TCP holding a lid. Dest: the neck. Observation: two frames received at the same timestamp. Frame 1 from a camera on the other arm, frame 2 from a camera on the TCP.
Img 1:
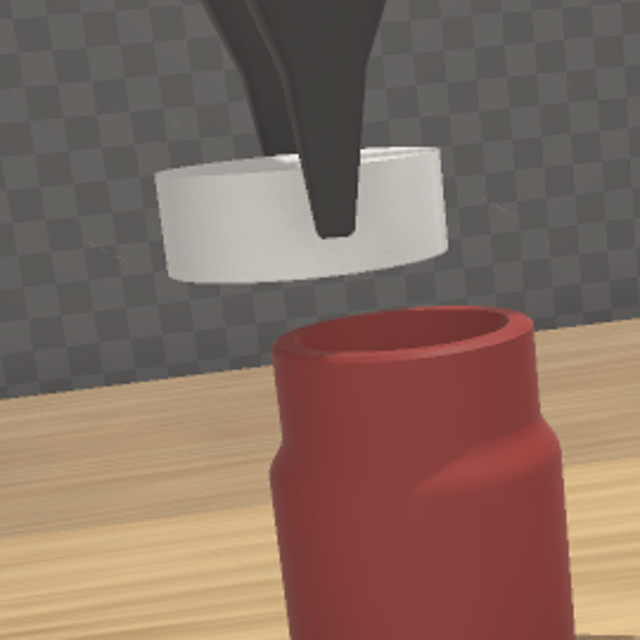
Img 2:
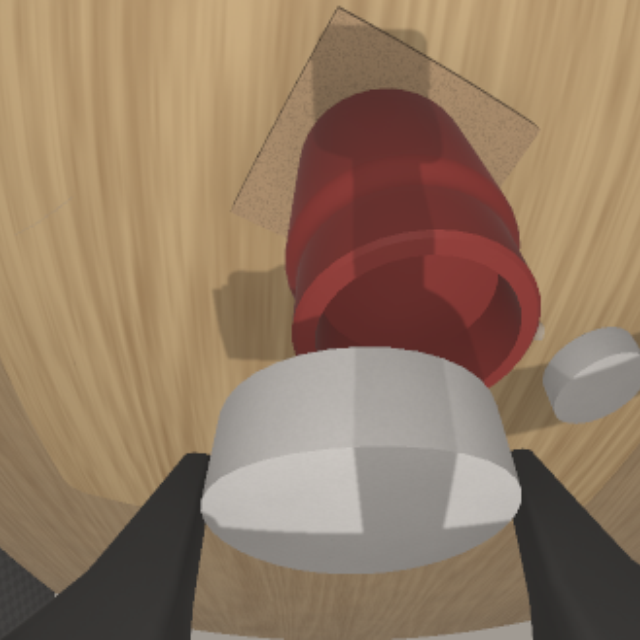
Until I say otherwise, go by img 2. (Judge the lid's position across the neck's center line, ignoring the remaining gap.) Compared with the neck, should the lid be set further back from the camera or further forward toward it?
Further forward
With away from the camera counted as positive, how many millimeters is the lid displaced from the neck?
13.6 mm
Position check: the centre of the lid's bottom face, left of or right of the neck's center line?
left
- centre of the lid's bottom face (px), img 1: (309, 260)
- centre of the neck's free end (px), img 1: (402, 329)
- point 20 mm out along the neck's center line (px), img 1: (392, 232)
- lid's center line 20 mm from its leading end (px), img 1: (298, 164)
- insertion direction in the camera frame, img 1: [0.08, 0.96, 0.26]
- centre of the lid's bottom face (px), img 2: (358, 440)
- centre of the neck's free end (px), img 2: (420, 340)
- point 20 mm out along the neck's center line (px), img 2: (435, 415)
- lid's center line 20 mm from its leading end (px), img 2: (362, 524)
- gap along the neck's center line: 14.6 mm
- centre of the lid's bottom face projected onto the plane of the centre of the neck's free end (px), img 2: (356, 389)
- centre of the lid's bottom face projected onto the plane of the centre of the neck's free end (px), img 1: (317, 329)
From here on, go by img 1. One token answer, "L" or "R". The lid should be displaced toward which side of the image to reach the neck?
R
